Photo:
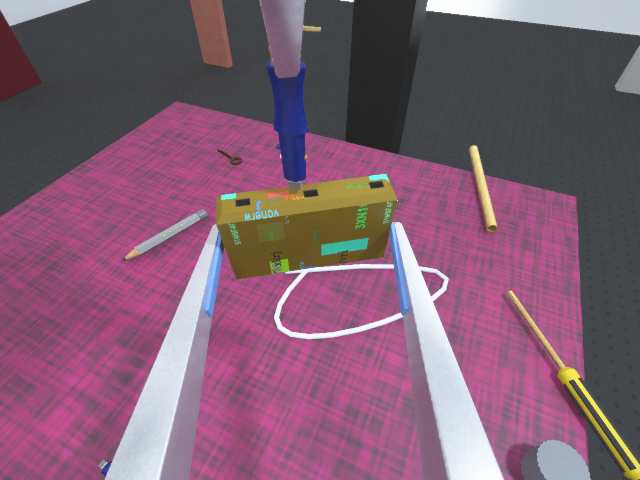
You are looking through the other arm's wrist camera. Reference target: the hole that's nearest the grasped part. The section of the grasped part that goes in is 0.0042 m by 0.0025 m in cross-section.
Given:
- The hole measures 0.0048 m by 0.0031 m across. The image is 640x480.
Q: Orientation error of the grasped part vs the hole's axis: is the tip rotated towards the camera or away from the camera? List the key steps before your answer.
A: If it were straight, the grasped part would be seen about 46° from end-on
It's seen about 48° from end-on
Its tail end leans 48 - 46 = 2° away from the camera, so its tip points towards the camera
Answer: Towards

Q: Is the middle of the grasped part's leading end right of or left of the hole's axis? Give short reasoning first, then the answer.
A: Tip at [295, 186], hole at [310, 193]
Gap along the axis ≈ 2.5 mm
Pushed straight in, it lands at [296, 192]
Its miss has a component of 14.4 px left
Scale that way ≈ 2.83 px/mm
Offset = 14.4 / 2.83 = 5.1 mm
Answer: Left

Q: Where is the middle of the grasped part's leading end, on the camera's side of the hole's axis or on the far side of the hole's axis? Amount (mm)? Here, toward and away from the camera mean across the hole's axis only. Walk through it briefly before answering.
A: Tip at [295, 186], hole at [310, 193]
Gap along the axis ≈ 2.5 mm
Pushed straight in, it lands at [296, 192]
Its miss has a component of 2.1 px away from the camera
Scale that way ≈ 2.02 px/mm
Offset = 2.1 / 2.02 = 1.0 mm
Answer: Far side, 1.0 mm

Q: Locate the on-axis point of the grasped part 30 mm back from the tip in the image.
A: [289, 107]

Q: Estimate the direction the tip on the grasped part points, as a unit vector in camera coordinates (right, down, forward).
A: [0.02, 0.62, 0.78]

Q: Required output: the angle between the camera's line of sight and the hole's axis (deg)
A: 45°

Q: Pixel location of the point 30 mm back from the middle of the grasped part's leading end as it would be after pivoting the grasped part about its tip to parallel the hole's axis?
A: [289, 109]

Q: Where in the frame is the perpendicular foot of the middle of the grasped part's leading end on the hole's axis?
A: [310, 188]
